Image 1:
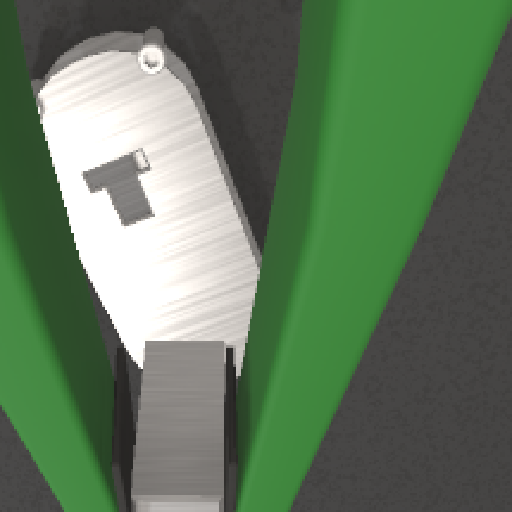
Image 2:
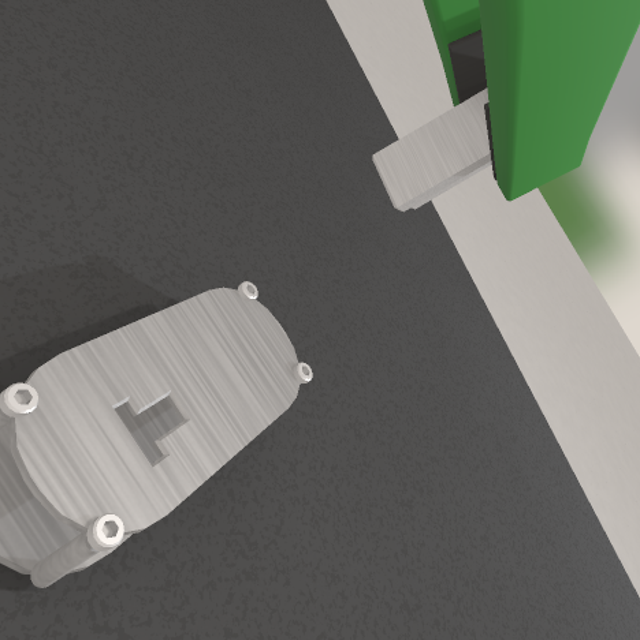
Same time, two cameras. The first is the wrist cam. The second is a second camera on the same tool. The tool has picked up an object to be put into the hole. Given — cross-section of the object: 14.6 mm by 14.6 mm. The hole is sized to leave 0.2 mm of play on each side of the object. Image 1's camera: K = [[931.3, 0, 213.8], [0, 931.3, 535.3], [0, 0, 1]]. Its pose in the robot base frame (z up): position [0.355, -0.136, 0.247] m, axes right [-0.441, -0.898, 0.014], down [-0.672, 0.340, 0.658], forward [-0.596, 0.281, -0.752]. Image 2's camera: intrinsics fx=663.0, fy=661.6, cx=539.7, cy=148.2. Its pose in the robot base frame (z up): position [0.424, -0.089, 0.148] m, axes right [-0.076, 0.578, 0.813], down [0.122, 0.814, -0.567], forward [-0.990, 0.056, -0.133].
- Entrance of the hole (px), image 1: (125, 192)
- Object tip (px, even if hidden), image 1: (186, 369)
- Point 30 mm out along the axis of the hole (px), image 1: (117, 243)
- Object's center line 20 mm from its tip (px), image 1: (182, 442)
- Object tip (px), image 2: (395, 191)
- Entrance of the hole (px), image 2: (158, 419)
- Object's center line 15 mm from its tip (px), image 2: (450, 159)
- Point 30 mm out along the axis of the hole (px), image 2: (254, 352)
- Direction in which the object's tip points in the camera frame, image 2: [-0.86, 0.51, 0.01]
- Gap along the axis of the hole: 75.3 mm
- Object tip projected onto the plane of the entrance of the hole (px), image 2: (159, 358)
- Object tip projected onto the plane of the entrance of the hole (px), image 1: (188, 212)

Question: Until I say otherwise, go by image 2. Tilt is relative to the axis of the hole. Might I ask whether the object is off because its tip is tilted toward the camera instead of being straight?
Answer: Yes

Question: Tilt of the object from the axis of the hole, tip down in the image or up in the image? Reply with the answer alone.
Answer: Up

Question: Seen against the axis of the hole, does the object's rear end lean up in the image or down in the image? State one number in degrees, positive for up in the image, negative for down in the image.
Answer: -5

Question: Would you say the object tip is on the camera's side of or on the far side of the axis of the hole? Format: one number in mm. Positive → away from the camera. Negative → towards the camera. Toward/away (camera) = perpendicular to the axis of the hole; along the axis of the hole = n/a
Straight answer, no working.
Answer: 11.2

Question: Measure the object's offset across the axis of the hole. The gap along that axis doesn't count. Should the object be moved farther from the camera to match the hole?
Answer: No

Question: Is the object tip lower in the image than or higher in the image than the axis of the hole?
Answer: Higher

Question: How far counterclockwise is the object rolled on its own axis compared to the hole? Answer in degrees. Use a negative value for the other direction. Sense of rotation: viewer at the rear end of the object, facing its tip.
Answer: -21
